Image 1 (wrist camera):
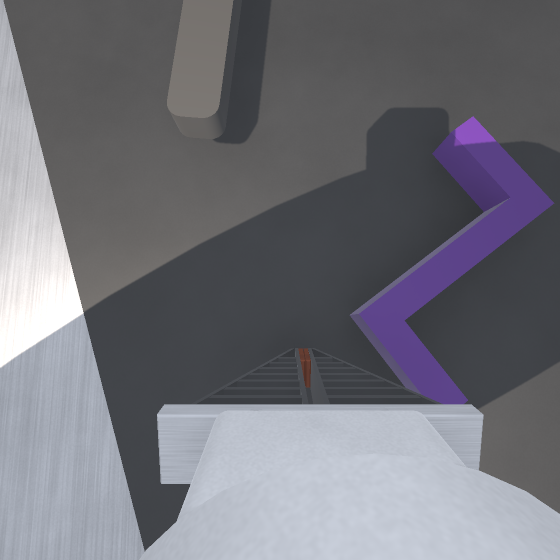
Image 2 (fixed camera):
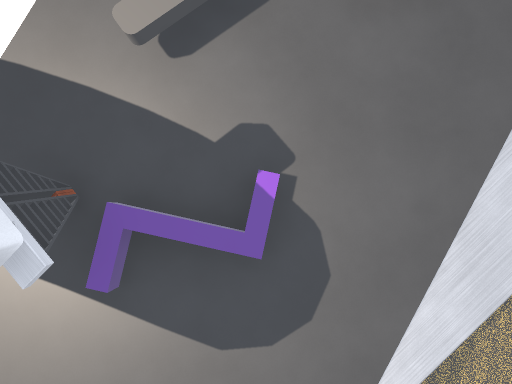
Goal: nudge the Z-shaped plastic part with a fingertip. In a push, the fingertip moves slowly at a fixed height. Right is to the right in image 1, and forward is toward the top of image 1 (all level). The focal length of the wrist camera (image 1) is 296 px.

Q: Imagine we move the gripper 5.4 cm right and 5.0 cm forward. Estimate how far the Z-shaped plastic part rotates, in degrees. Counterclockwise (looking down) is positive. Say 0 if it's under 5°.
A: -7
